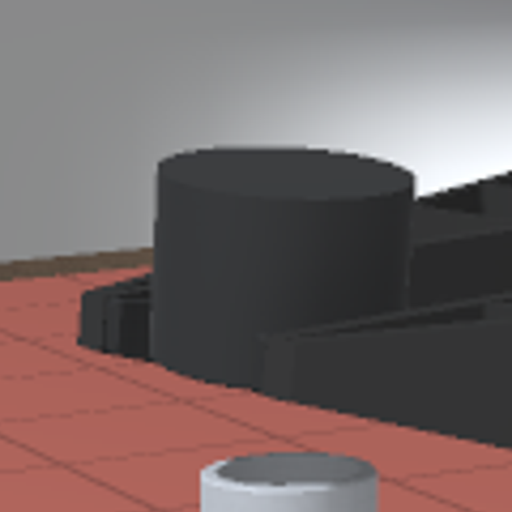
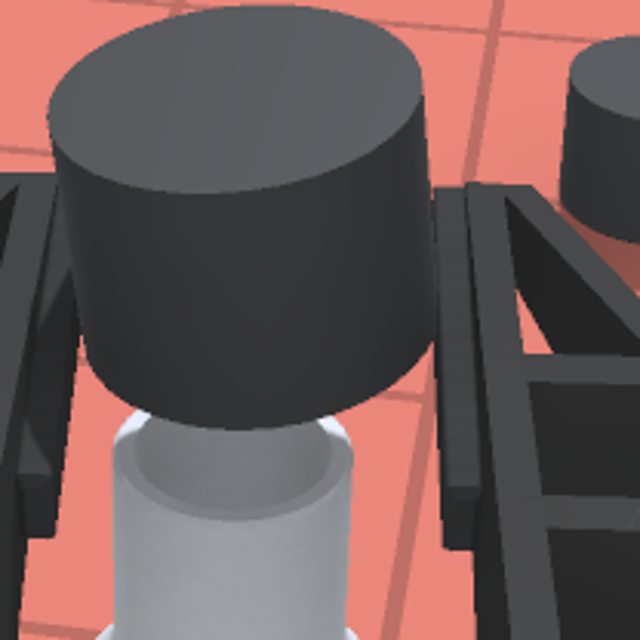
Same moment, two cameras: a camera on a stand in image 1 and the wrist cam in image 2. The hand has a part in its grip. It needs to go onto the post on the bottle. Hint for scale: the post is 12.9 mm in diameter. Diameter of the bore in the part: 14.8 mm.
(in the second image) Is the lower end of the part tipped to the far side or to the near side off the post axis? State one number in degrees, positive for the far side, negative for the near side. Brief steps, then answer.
Lower end at (261, 324)
10 mm back along its center line: (241, 159)
If it were straight, that would be at (265, 156)
The difference has a component of 2.1 px to the near side
At about 10.06 px/mm, that's 2.1 / 10.06 = 0.2 mm
Its upper end leans asin(0.2 / 10) = 1° that way, so its lower end points to the far side
Answer: 1
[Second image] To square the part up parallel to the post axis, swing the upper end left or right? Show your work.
Lower end at (261, 324)
10 mm back along its center line: (241, 159)
If it were straight, that would be at (265, 156)
The difference has a component of 23.4 px left
At about 20.22 px/mm, that's 23.4 / 20.22 = 1.2 mm
Its upper end leans asin(1.2 / 10) = 7° that way, so its lower end points right
Answer: Right
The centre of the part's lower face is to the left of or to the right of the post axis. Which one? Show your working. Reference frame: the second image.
Lower end at (261, 324), post at (232, 448)
Gap along the axis ≈ 8.0 mm
Pushed straight on, it lands at (258, 449)
Its miss has a component of 25.7 px right
Scale that way ≈ 18.84 px/mm
Offset = 25.7 / 18.84 = 1.4 mm
Answer: Right
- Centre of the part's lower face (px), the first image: (275, 359)
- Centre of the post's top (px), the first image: (288, 469)
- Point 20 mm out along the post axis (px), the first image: (281, 195)
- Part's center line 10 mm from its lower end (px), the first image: (283, 224)
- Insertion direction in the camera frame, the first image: [0.05, 0.97, 0.23]
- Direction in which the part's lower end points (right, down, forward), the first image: [-0.03, 0.95, 0.32]
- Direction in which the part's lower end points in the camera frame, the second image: [0.11, 0.85, 0.51]
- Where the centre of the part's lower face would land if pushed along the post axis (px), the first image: (277, 466)
